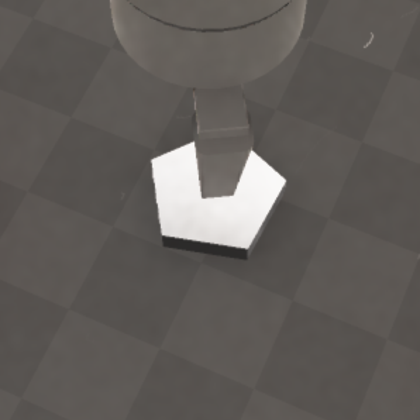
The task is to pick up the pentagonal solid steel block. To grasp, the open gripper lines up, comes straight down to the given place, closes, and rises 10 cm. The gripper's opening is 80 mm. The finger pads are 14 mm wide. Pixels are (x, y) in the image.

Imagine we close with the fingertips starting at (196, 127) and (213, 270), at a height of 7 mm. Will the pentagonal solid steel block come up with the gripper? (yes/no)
yes
